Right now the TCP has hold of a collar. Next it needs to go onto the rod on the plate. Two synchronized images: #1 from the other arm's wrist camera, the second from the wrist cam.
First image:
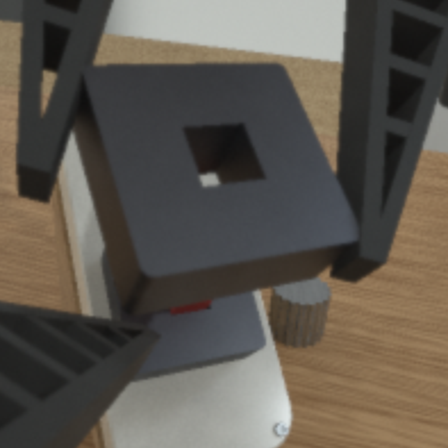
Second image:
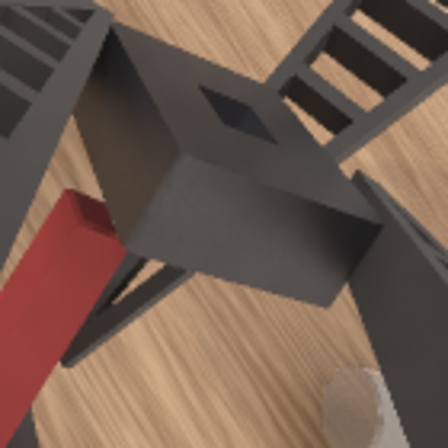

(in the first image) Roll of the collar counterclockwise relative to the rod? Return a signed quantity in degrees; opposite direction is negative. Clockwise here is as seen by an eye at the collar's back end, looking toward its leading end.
3
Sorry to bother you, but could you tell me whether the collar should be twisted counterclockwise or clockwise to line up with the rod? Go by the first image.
Clockwise
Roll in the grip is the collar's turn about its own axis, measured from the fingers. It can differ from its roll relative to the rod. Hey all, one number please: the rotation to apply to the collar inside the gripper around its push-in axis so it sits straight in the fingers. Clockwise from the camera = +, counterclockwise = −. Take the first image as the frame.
26°
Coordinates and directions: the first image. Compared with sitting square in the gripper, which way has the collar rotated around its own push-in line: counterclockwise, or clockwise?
It has rotated counterclockwise, by 26 degrees.
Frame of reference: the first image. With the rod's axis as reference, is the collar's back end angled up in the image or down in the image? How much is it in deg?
6° up
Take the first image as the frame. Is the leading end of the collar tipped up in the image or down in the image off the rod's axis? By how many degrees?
6° down
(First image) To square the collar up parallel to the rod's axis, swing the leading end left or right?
Right
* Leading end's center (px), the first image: (197, 202)
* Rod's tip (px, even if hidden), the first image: (237, 227)
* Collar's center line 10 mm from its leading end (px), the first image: (214, 172)
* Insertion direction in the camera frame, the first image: [-0.28, 0.36, 0.89]
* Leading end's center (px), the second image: (188, 193)
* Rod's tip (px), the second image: (99, 212)
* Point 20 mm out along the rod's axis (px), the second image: (166, 105)
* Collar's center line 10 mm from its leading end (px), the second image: (220, 142)
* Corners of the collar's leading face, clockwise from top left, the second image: (62, 91), (232, 154), (334, 312), (122, 253)
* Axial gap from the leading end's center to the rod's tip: 9.5 mm
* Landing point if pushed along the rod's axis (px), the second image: (156, 243)
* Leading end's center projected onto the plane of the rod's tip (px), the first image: (185, 222)
